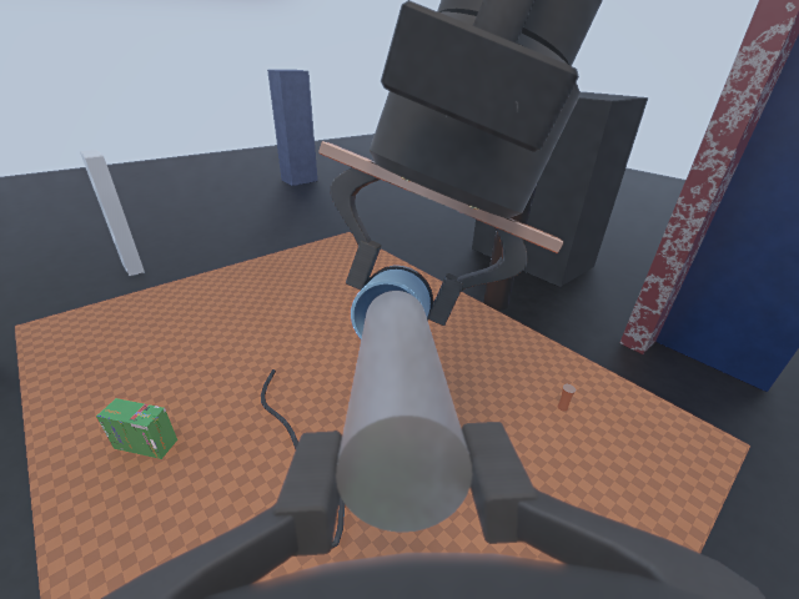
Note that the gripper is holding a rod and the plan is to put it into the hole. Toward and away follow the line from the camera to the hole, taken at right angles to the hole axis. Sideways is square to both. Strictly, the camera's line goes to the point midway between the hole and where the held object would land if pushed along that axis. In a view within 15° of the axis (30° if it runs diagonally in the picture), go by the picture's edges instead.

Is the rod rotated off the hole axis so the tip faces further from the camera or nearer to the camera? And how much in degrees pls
6° further
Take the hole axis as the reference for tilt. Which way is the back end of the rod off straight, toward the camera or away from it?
Toward the camera, by 6°.
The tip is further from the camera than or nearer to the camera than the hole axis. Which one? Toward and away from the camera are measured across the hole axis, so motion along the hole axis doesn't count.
Nearer
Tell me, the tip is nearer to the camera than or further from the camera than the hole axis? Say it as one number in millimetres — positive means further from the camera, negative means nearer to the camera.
-2
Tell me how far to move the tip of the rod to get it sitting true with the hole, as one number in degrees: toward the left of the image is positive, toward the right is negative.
-9°
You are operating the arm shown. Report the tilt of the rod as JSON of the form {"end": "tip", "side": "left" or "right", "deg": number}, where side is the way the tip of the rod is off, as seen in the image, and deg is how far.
{"end": "tip", "side": "left", "deg": 9}
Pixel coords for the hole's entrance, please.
(387, 317)
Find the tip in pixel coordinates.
(395, 320)
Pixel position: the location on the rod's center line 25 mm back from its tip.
(396, 337)
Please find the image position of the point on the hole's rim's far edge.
(371, 345)
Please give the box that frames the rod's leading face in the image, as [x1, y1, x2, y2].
[365, 290, 425, 348]
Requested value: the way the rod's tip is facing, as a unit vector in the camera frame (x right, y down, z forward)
[-0.03, -0.25, 0.97]
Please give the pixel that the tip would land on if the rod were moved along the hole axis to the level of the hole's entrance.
(396, 318)
